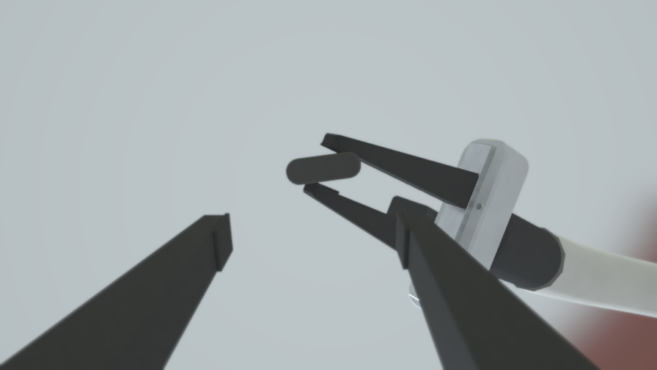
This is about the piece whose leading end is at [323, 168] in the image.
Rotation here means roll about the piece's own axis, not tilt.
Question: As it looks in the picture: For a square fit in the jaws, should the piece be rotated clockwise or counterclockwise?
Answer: clockwise
